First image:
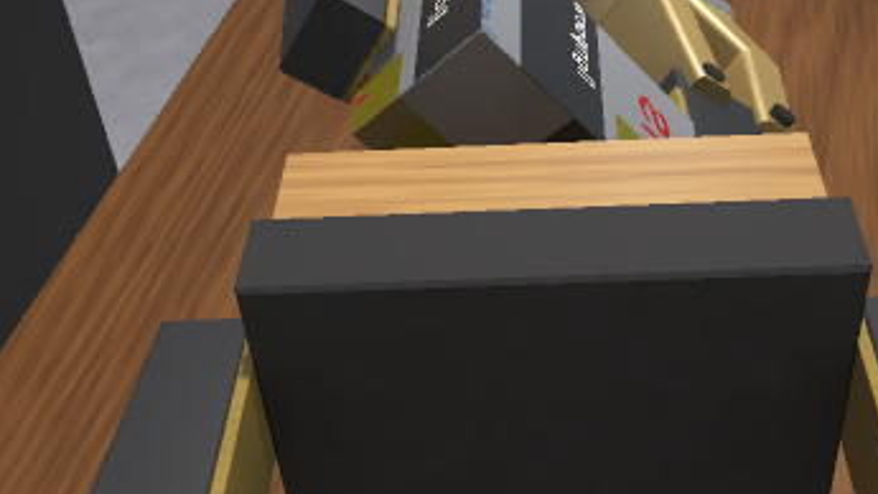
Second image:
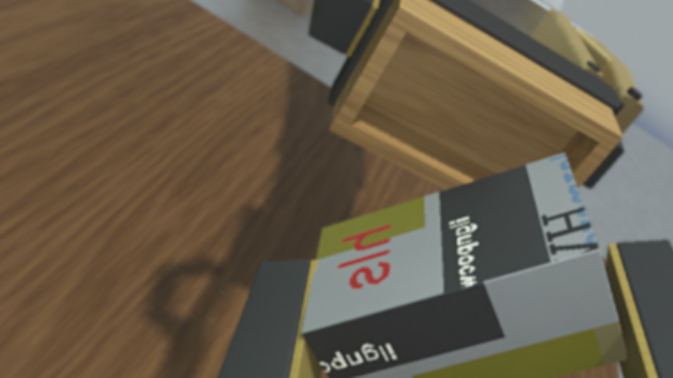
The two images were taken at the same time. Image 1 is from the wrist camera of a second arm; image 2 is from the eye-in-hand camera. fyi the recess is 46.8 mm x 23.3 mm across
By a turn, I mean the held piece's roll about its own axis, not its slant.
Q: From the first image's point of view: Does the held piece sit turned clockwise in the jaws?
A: yes
